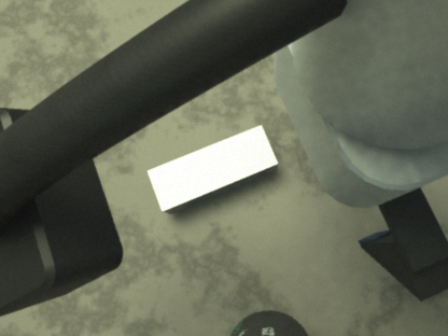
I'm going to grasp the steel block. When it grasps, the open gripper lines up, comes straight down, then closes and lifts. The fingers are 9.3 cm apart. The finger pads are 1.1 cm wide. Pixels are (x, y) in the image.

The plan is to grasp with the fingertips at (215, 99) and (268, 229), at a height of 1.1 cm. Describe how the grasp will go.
It's held firmly, and lifts cleanly.
